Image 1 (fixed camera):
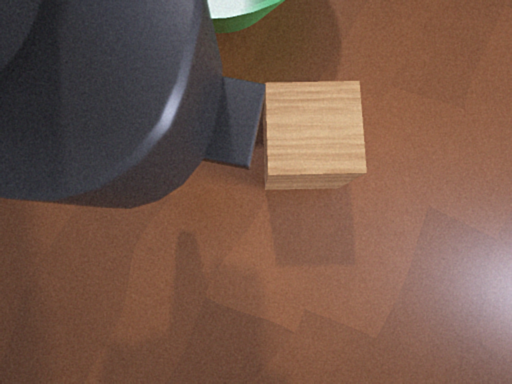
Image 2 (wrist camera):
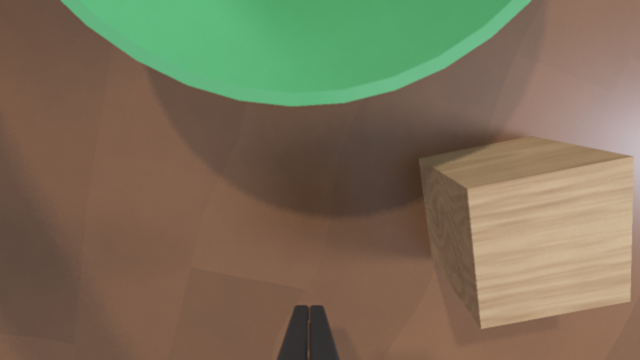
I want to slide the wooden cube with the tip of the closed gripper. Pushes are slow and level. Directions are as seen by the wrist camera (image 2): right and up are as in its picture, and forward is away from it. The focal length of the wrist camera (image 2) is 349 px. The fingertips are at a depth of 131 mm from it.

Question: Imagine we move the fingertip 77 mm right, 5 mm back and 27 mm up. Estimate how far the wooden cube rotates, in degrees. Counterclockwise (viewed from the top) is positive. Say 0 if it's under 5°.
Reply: 0

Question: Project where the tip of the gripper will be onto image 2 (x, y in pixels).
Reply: (522, 242)

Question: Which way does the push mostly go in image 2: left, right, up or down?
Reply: right
